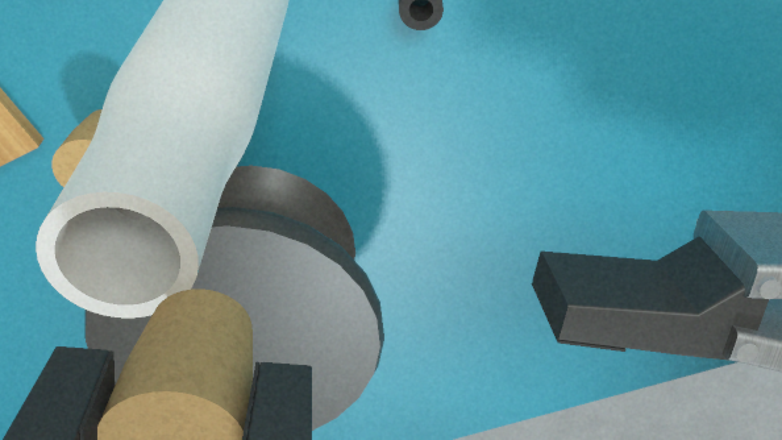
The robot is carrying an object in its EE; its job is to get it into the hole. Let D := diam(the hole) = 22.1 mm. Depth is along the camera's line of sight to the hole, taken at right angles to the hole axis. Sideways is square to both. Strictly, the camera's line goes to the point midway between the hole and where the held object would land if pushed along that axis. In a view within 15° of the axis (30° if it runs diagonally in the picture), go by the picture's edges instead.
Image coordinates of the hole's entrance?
[118, 257]

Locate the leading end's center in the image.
[202, 327]

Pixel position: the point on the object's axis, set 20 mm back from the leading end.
[178, 419]

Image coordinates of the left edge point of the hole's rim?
[55, 240]

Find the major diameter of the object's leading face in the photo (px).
101 px

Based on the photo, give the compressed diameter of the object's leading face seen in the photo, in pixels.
74 px

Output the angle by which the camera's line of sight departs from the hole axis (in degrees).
42 degrees

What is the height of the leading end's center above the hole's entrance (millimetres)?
6 mm

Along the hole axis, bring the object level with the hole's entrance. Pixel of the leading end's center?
[208, 302]

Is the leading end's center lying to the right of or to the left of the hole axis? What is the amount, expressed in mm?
right, 18 mm

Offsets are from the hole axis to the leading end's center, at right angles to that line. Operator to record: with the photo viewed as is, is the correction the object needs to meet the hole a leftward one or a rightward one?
Leftward

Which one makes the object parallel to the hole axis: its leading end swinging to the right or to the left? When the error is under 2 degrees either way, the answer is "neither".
neither

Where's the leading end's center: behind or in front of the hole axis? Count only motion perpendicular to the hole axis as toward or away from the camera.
behind

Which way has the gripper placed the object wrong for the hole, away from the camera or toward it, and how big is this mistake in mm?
Away from the camera, 4 mm.
